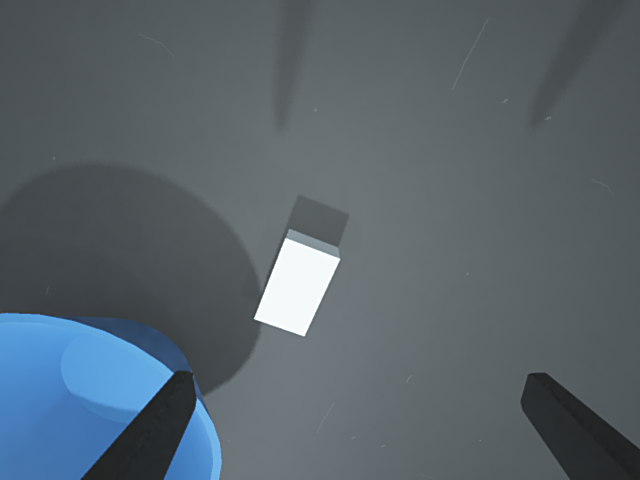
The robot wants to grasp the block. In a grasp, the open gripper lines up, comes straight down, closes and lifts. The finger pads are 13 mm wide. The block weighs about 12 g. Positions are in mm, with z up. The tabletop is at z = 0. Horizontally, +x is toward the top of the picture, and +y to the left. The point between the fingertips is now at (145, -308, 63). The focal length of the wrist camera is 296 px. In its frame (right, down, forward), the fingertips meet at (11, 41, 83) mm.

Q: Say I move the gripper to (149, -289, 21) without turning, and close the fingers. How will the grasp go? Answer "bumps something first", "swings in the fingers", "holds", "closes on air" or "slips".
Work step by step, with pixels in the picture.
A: Open fingertips: (190, 299) and (414, 299)
Their height above the table: 21 mm
Way in: clear.
Between the pads: nothing. They close 7 mm short of it.
Answer: closes on air

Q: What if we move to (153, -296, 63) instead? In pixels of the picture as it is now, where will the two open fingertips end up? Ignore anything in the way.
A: (148, 364) and (486, 366)

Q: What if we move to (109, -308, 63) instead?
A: (210, 474) and (498, 477)
